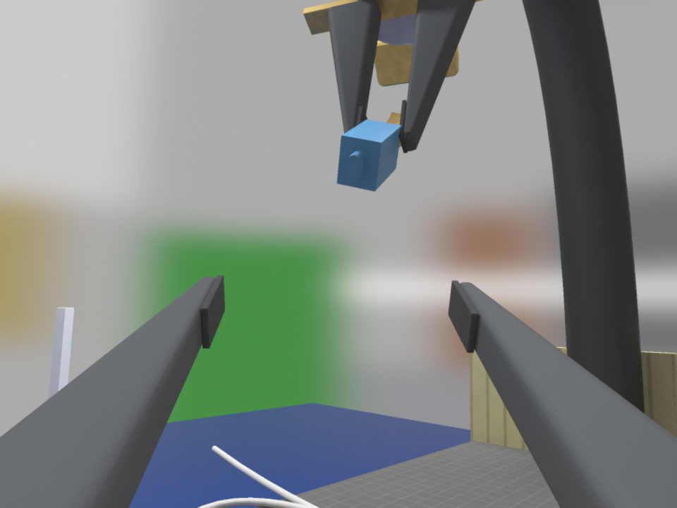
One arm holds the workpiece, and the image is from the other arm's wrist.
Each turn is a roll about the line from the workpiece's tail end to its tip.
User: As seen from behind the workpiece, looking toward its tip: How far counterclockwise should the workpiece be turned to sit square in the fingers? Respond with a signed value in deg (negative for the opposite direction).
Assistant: -16
